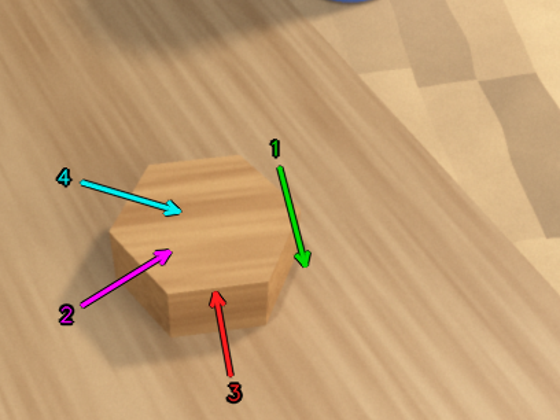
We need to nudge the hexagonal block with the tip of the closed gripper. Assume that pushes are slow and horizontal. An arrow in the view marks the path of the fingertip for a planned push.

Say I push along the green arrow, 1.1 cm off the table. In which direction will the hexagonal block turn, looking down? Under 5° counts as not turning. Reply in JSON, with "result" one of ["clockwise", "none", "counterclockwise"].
{"result": "clockwise"}

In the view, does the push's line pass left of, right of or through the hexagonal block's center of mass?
Right of it

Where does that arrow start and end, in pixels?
From (279, 168) to (305, 264)
